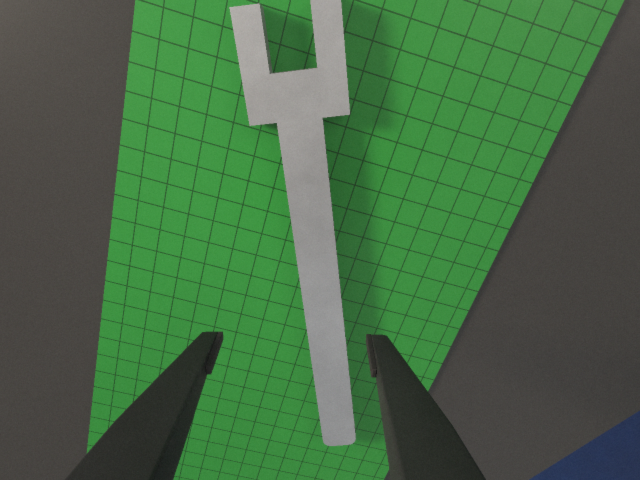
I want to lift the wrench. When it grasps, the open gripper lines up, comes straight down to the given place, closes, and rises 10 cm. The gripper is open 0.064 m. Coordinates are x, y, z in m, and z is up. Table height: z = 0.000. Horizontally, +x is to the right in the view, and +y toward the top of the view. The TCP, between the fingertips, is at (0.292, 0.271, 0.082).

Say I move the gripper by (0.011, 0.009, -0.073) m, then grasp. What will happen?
It's held firmly, and lifts cleanly.
